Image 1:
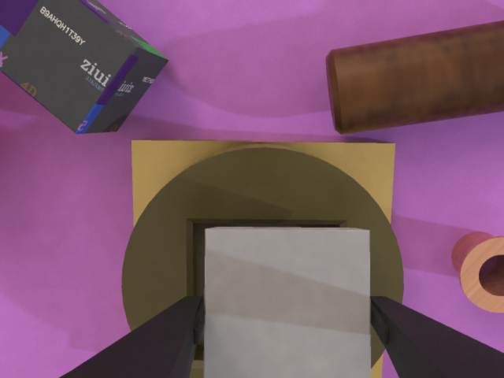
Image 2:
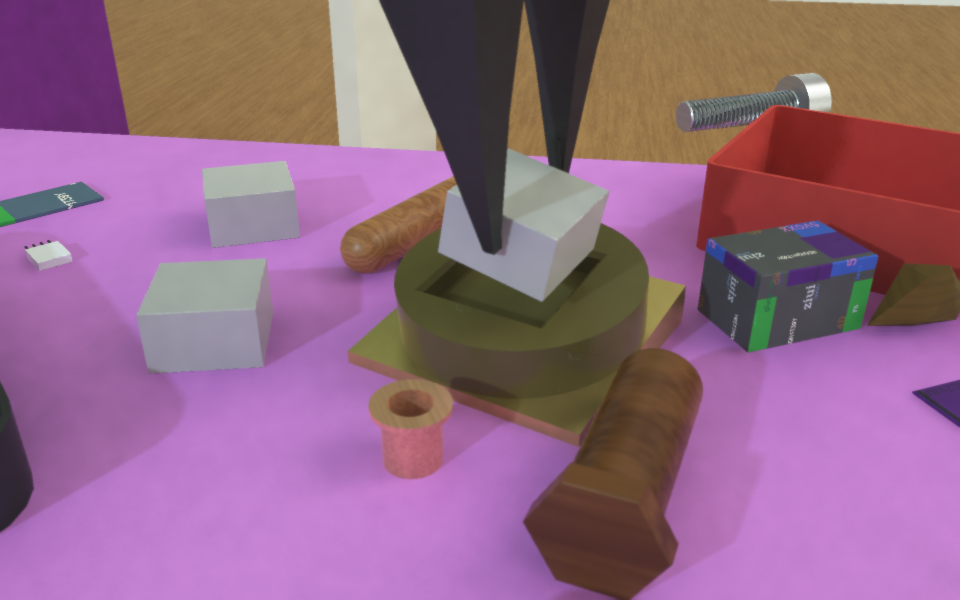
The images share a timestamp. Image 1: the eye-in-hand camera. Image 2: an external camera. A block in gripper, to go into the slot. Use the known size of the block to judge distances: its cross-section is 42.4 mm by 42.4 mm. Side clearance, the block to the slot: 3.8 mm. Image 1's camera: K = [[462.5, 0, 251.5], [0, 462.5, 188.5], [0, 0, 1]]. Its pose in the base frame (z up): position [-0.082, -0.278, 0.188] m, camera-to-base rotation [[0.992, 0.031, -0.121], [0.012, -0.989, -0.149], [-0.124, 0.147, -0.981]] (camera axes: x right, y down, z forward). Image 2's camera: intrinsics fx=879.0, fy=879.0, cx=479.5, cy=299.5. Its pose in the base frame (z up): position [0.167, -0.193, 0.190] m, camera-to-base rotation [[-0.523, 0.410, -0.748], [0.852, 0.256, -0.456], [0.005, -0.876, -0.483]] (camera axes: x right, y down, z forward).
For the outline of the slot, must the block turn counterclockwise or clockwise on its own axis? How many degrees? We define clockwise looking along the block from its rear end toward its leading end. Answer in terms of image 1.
Clockwise, 1°
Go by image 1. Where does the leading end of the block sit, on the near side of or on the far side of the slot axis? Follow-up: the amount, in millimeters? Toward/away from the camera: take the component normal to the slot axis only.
Near side, 5.0 mm
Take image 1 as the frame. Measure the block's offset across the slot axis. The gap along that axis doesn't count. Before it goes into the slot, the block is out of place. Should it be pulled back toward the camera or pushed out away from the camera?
Pushed out
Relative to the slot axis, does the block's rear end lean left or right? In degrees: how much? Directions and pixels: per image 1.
Left, 2°
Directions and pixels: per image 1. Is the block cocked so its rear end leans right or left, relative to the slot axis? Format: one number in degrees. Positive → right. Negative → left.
-2
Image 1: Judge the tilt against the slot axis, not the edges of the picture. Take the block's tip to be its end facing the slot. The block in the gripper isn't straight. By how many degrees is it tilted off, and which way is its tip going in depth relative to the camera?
12°, tip away from the camera
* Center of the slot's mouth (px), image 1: (265, 296)
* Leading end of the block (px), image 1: (285, 295)
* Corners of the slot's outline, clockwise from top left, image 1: (192, 224), (341, 226), (335, 364), (193, 363)
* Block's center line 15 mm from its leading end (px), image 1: (286, 304)
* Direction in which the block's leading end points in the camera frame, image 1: [0.06, 0.06, 1.00]
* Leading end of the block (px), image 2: (517, 251)
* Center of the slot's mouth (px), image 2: (513, 271)
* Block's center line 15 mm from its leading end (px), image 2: (525, 216)
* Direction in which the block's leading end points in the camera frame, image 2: [-0.15, 0.78, 0.61]
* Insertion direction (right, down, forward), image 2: [0.06, 0.82, 0.57]
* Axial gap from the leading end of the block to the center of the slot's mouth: 14.1 mm
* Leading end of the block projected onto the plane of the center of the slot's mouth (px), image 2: (519, 283)
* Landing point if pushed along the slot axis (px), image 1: (282, 280)
